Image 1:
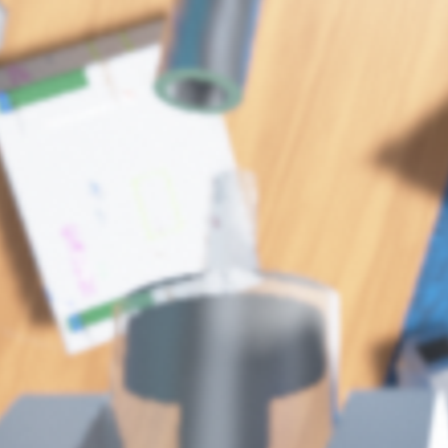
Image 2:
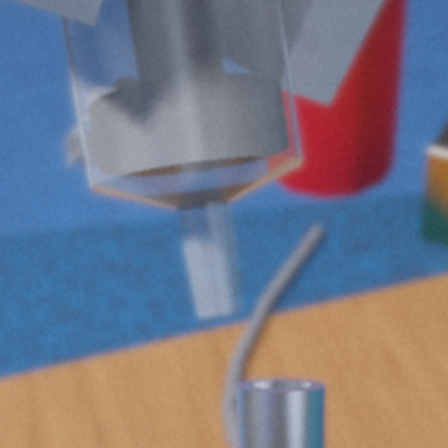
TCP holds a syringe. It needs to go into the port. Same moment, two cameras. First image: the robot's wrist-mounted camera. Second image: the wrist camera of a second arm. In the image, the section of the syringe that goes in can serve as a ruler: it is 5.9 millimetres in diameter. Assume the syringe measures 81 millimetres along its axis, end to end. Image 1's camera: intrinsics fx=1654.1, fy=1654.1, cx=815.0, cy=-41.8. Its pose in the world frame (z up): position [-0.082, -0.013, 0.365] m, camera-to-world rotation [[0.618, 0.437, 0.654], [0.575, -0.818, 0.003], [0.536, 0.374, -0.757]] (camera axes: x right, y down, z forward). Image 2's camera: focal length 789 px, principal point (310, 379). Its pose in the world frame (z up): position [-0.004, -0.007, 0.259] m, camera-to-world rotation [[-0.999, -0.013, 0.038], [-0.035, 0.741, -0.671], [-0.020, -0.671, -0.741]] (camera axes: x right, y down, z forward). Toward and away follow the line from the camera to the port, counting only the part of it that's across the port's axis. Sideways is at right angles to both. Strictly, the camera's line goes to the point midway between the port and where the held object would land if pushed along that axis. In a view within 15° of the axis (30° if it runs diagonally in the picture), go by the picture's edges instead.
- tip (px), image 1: (232, 177)
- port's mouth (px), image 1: (198, 93)
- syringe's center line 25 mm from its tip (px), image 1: (225, 400)
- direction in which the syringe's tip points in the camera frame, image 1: [-0.14, -0.87, 0.48]
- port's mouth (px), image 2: (280, 384)
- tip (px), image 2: (220, 314)
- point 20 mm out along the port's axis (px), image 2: (281, 197)
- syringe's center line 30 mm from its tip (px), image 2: (174, 29)
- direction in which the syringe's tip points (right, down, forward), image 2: [0.14, 0.98, 0.13]
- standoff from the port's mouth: 7 mm
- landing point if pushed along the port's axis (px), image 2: (221, 382)
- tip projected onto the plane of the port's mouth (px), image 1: (243, 118)
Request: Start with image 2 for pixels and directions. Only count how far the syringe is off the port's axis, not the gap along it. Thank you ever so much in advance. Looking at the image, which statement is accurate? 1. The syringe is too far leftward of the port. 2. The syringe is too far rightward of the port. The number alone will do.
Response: 1
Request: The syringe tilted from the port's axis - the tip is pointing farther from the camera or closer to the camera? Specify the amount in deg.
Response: closer, 1°
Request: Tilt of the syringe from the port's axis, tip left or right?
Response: right
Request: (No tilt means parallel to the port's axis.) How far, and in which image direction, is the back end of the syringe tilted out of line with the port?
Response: 9° to the left
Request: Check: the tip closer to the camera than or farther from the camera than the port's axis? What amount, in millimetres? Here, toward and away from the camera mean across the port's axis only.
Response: farther, 2 mm
